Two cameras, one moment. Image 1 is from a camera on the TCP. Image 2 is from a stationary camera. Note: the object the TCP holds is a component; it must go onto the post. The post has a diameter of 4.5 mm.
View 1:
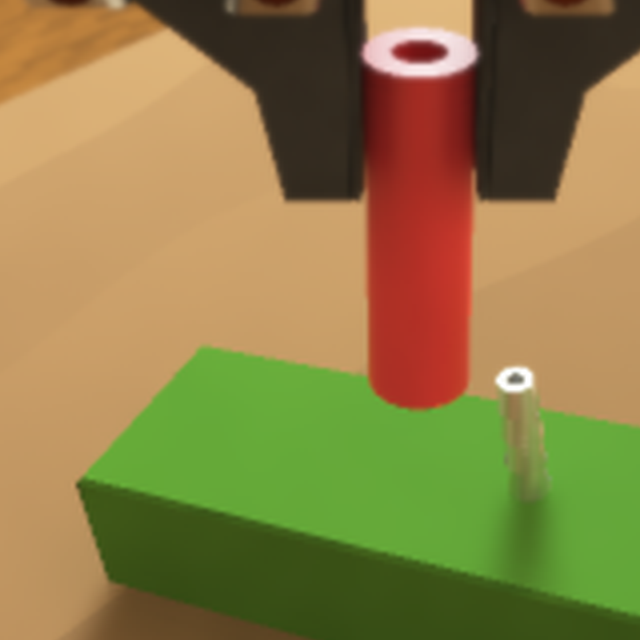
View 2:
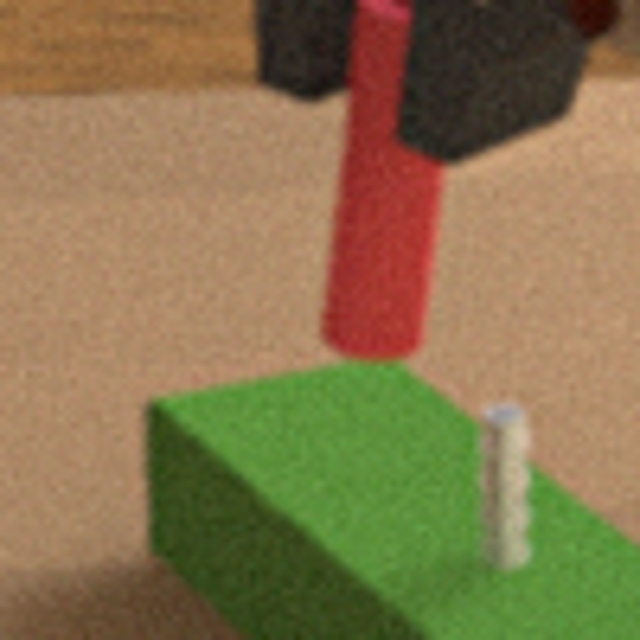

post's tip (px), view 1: (515, 379)
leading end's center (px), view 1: (418, 379)
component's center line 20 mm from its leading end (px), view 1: (419, 194)
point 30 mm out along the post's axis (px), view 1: (480, 116)
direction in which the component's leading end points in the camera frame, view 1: [0.00, 0.88, 0.47]
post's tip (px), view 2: (504, 413)
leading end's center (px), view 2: (371, 339)
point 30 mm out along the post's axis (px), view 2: (507, 101)
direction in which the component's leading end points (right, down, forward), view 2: [-0.16, 0.92, 0.35]
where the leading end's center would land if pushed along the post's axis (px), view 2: (371, 418)
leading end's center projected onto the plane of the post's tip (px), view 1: (429, 442)
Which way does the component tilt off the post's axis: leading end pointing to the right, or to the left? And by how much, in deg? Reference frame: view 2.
6.3 degrees left
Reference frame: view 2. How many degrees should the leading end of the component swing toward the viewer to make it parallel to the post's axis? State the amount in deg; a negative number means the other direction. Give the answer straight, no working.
+5.0
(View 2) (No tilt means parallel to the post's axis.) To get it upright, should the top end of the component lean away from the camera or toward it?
away
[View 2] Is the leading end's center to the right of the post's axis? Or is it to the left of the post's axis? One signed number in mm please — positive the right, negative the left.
-12.0
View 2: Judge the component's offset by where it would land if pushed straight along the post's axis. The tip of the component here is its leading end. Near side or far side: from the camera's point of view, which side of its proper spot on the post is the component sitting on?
Near side
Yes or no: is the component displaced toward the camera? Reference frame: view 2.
Yes
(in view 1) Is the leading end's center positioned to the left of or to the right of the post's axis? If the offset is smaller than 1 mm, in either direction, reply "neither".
left
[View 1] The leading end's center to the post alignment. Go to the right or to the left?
right
